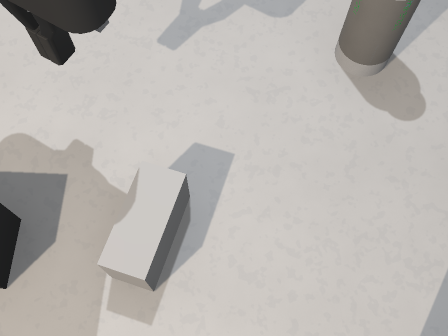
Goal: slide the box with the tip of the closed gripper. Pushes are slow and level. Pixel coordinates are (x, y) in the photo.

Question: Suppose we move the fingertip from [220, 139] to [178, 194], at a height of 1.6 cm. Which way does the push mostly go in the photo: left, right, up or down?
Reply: down

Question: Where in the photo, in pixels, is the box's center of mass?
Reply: [148, 227]

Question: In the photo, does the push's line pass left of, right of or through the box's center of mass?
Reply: Through it

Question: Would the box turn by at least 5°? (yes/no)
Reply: no
